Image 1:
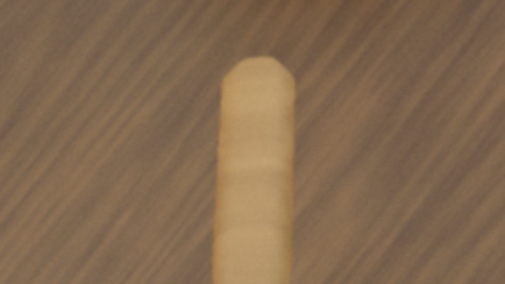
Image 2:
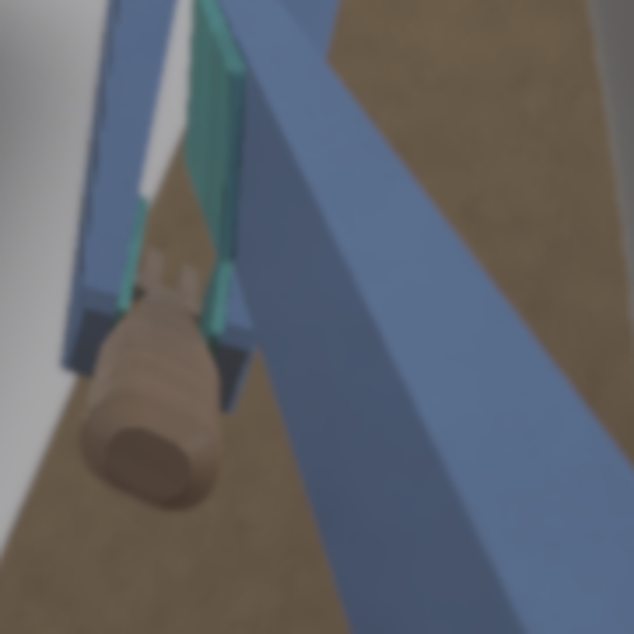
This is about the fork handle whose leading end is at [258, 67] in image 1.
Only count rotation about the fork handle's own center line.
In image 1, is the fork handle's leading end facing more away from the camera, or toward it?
Away

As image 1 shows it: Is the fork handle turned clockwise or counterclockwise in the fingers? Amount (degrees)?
Counterclockwise, 11 degrees
